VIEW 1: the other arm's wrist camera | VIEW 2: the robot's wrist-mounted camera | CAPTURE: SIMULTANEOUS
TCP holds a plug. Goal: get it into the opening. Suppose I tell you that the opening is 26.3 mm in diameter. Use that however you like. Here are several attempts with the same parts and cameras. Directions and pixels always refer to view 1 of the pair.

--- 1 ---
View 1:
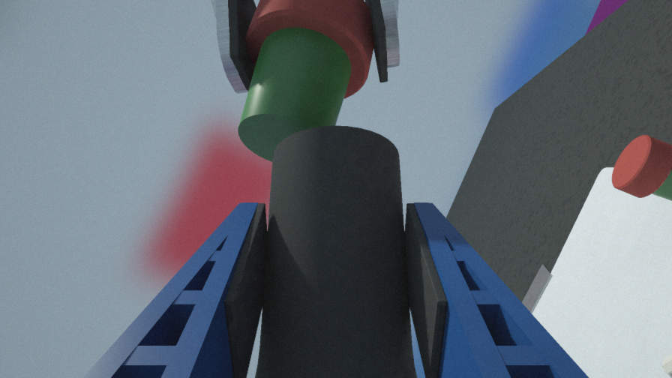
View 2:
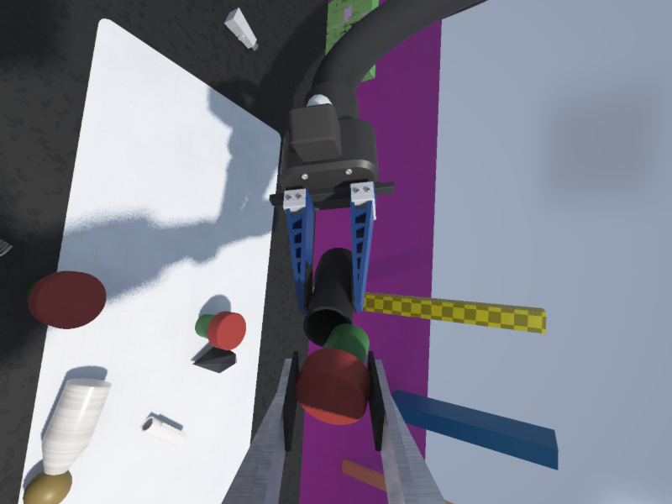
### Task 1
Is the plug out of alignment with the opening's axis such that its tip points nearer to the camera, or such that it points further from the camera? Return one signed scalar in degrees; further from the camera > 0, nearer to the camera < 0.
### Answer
-2
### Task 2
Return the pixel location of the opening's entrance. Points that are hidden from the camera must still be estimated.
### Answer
(335, 160)

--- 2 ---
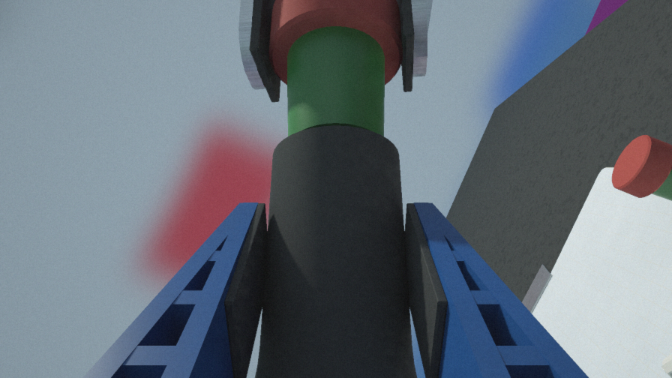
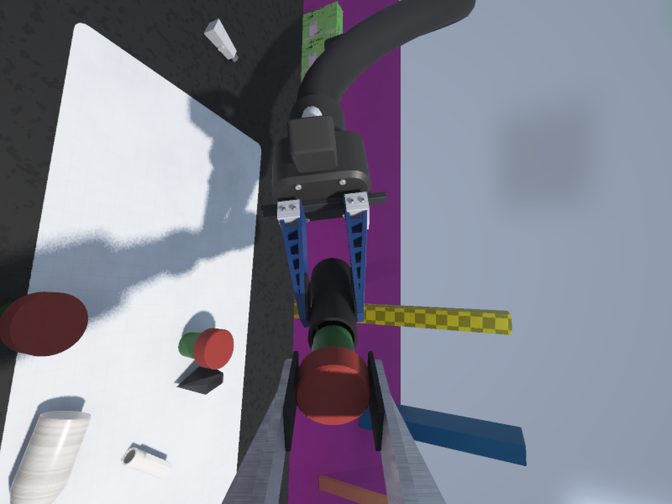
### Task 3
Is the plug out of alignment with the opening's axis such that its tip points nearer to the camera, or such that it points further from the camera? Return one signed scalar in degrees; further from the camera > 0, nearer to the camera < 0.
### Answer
0
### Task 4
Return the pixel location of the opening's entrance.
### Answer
(335, 160)
